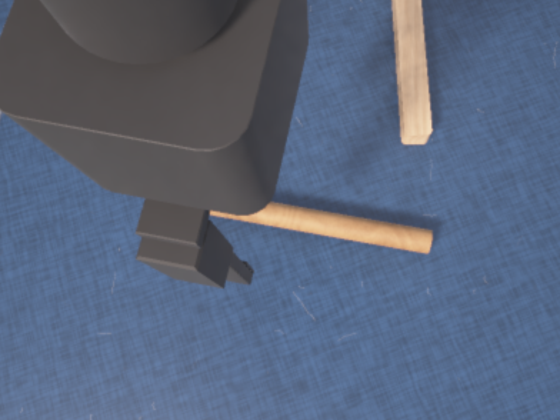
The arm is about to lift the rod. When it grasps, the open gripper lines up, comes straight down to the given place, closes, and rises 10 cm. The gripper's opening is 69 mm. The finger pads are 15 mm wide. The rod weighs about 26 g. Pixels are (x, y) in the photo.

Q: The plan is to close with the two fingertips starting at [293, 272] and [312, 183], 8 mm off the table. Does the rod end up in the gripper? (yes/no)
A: yes
